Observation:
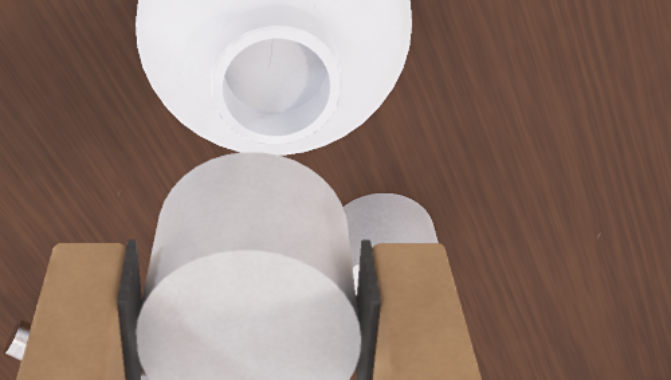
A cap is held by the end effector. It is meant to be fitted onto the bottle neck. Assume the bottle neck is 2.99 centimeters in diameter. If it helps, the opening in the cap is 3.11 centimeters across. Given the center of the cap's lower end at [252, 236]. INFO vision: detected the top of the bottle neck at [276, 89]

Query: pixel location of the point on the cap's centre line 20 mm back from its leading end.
[249, 300]
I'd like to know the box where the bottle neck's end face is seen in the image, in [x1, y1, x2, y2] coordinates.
[213, 29, 339, 143]
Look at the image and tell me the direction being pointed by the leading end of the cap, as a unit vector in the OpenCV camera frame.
[0.03, -0.54, 0.84]
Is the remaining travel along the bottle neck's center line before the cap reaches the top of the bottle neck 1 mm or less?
No
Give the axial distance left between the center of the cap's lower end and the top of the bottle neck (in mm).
51.1
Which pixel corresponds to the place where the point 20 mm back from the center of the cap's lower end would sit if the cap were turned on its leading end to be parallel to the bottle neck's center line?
[253, 306]
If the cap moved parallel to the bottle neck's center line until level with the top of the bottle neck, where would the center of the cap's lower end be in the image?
[251, 105]
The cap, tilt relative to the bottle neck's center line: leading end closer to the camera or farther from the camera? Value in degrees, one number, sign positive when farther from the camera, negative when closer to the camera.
4
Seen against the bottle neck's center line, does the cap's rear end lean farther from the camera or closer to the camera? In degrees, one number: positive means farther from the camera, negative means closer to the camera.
-4
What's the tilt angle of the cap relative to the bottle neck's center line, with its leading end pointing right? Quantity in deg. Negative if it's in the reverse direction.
1
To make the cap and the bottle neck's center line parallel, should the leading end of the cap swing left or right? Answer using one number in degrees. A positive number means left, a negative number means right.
1
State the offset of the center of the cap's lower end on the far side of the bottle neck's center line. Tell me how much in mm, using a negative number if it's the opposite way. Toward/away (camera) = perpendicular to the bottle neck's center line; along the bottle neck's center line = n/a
4.0
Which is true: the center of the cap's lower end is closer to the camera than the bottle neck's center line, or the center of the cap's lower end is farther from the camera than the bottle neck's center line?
Farther
